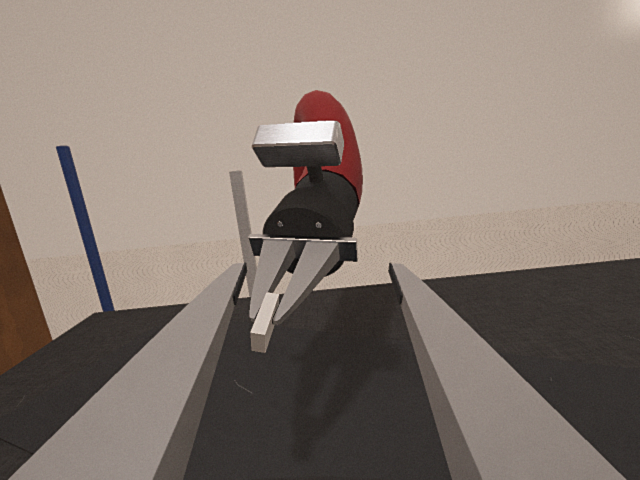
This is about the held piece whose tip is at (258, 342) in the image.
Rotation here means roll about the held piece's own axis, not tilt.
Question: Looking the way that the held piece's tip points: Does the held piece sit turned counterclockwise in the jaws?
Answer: Yes
